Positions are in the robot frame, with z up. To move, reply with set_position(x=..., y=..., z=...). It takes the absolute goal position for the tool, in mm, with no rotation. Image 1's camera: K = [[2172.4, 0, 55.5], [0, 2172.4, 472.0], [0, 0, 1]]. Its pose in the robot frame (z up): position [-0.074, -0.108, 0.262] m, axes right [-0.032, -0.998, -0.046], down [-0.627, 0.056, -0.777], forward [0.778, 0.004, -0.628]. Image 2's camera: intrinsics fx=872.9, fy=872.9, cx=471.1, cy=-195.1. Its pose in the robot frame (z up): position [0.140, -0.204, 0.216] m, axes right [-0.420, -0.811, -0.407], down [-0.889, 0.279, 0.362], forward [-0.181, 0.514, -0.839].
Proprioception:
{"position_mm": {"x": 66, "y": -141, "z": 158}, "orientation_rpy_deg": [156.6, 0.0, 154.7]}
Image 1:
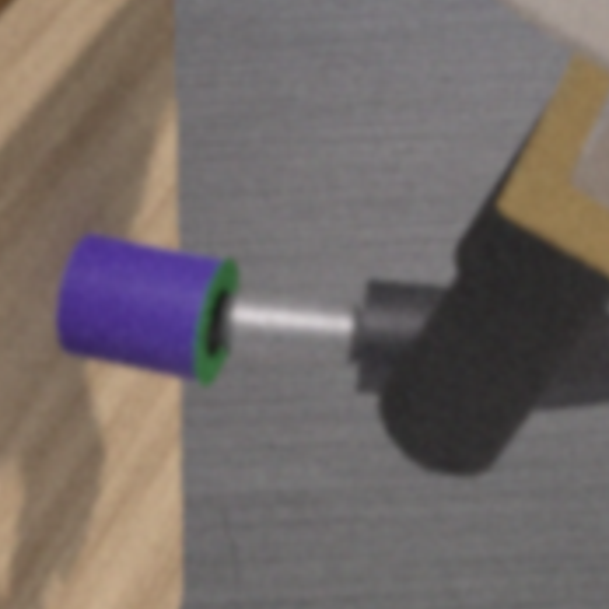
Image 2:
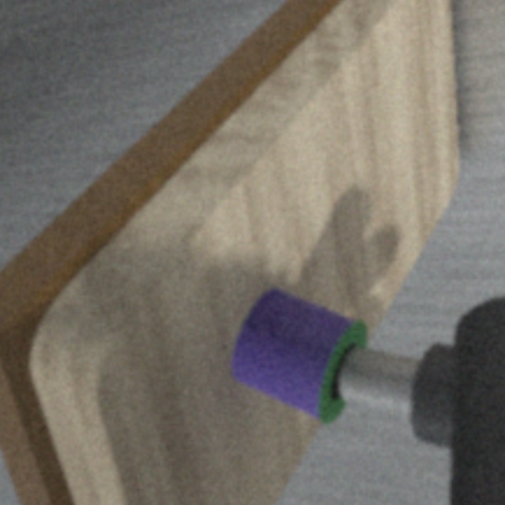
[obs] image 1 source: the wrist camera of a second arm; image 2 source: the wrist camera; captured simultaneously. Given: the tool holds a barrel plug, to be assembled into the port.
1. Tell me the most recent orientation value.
[156.6, 0.0, 154.7]
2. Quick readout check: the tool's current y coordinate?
-141
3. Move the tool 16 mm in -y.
set_position(x=66, y=-157, z=158)
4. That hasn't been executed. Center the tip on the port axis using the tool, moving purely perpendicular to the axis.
set_position(x=66, y=-141, z=158)
